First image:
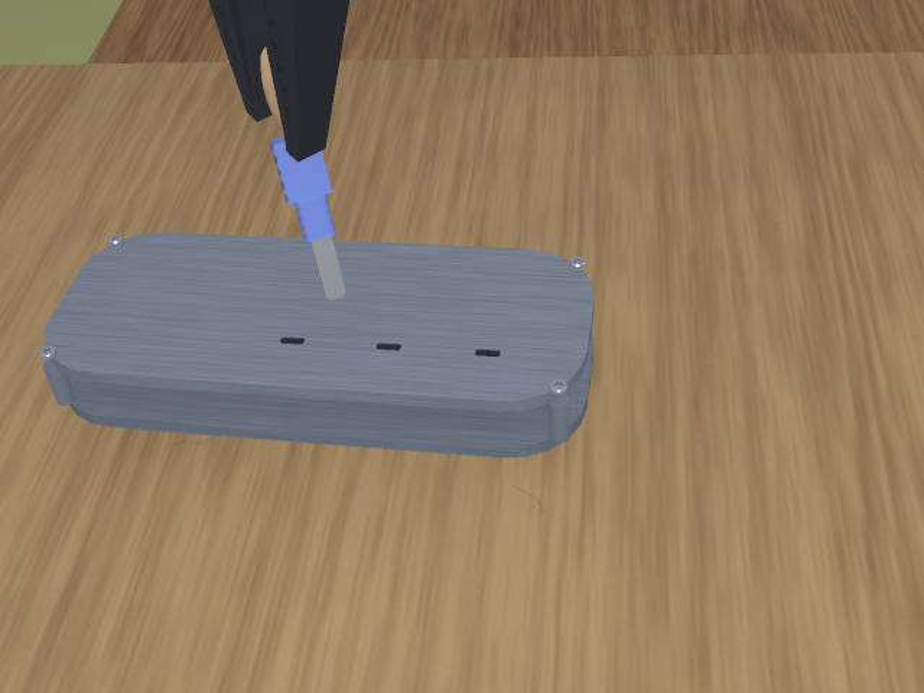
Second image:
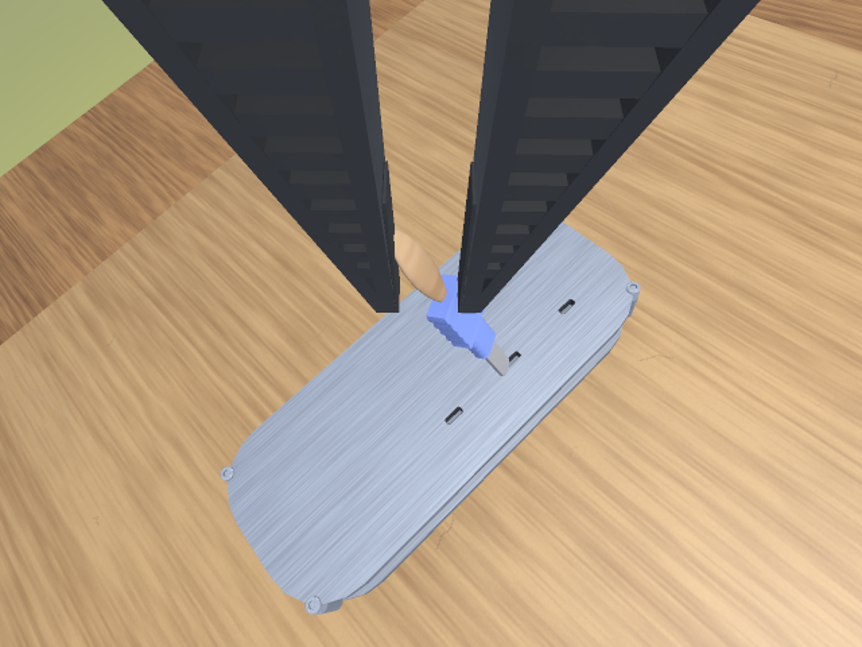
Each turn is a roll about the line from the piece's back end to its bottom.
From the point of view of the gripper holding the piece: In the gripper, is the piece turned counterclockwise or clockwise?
Clockwise
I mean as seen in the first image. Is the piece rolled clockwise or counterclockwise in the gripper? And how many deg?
Clockwise, 21°
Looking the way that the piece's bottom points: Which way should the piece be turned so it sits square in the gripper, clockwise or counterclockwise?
Counterclockwise
